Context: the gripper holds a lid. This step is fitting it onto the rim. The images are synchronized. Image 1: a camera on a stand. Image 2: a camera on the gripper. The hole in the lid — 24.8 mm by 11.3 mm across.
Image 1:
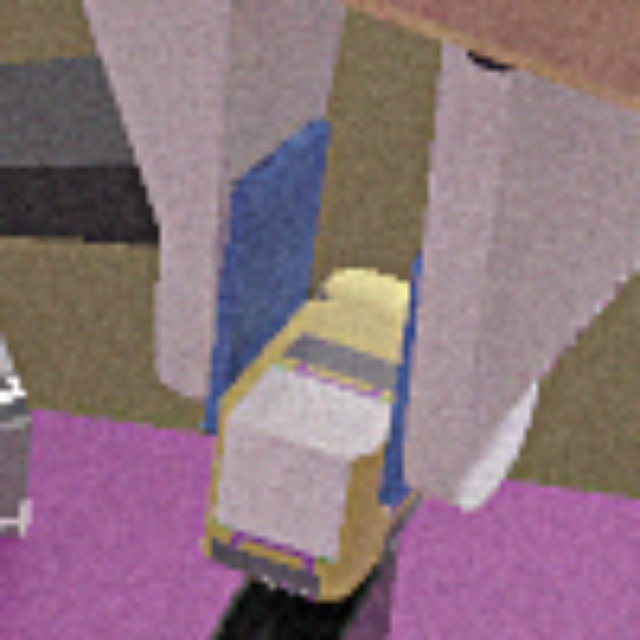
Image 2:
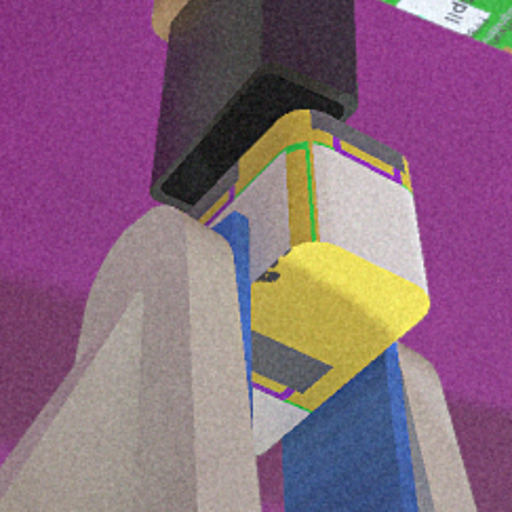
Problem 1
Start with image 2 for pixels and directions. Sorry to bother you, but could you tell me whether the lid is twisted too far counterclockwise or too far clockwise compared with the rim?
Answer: Clockwise

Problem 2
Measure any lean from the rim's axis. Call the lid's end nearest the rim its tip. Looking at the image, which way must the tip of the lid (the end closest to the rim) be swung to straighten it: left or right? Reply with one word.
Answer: right

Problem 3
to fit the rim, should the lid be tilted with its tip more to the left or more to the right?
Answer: right

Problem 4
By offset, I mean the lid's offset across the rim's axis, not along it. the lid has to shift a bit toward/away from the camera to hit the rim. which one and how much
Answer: away, 1.6 mm

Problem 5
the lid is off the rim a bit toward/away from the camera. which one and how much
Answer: toward, 1.6 mm

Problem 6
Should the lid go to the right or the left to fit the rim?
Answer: It should go to the left.

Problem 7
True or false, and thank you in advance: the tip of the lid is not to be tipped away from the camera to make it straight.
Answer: True

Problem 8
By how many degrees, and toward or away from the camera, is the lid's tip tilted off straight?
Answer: 5 degrees, away from the camera.

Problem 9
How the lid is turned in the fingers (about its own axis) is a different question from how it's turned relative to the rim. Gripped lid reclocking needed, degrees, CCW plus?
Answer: -6°

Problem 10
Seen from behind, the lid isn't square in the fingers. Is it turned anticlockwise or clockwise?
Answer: anticlockwise

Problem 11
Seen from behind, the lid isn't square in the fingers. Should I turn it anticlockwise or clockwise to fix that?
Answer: clockwise
